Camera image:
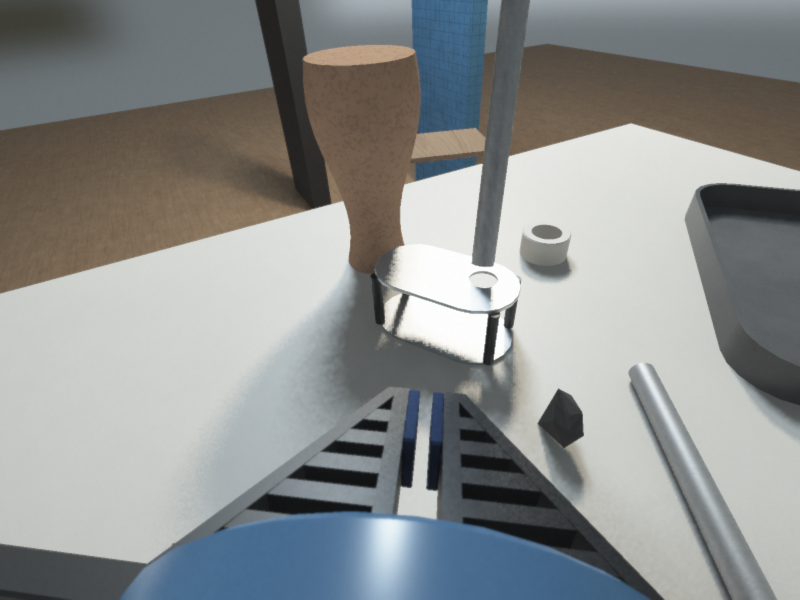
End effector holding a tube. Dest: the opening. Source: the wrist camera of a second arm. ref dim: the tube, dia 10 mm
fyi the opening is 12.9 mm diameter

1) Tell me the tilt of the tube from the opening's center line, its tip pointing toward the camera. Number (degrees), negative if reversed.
+19
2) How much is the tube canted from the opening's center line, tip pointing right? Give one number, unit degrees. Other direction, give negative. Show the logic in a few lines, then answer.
Tip at [482, 264]
50 mm back along its center line: [497, 141]
If it were straight, that would be at [493, 149]
The difference has a component of 3.8 px right
At about 2.71 px/mm, that's 3.8 / 2.71 = 1.4 mm
Its upper end leans asin(1.4 / 50) = 2° that way, so its tip points left
So: -2
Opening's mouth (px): [483, 278]
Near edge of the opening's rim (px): [482, 287]
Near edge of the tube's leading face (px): [482, 267]
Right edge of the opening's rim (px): [498, 280]
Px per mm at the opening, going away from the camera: 1.3
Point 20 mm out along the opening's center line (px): [487, 239]
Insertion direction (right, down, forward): [0.05, 0.78, 0.63]
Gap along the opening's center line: 6.3 mm
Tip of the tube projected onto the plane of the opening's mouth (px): [481, 276]
